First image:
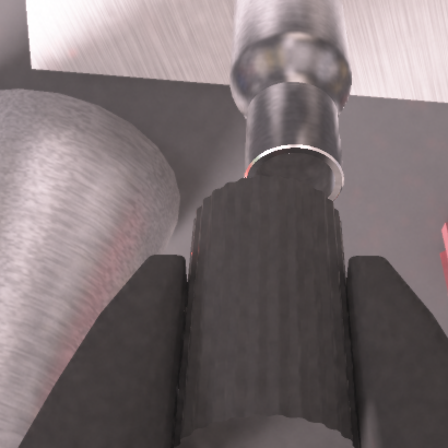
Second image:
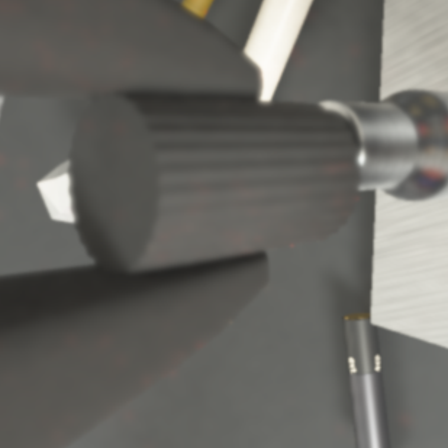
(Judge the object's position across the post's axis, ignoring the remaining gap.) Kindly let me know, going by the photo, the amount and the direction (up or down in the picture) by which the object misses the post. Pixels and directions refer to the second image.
Down, 3.4 mm
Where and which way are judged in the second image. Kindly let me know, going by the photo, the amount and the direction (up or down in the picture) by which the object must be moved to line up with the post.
Up, 3.4 mm
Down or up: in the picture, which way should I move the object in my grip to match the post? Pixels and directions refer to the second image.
up
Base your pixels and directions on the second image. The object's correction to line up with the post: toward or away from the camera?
Away
